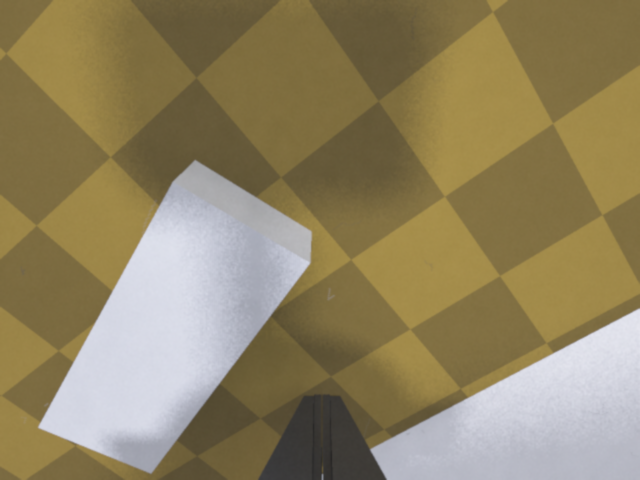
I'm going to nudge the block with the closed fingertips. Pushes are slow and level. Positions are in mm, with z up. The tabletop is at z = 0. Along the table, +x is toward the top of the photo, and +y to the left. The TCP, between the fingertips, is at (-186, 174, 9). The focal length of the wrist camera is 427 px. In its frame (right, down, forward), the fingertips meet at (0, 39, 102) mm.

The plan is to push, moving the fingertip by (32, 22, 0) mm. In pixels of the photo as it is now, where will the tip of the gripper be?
(218, 290)

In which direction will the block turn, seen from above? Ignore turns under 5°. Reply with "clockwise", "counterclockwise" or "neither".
counterclockwise

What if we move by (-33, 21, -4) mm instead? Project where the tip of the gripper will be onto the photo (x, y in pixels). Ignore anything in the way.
(248, 479)
